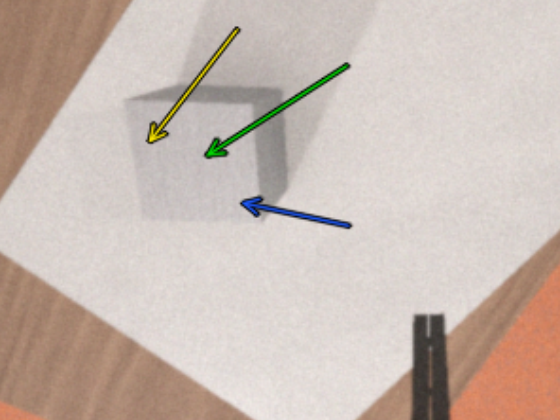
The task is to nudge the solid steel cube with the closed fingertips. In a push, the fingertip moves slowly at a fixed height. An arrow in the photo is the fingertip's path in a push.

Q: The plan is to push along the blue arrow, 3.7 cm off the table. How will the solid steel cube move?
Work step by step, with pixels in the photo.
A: The push goes from (348, 225) to (243, 203).
In the photo, it goes mostly left.
The center of mass is at (216, 150). Projected to the push's height, it's at (207, 156).
The push's line passes below the center of mass.
Pushing left, below the center of mass, turns it clockwise.
Answer: It slides, and turns clockwise by about 10° (seen from above).
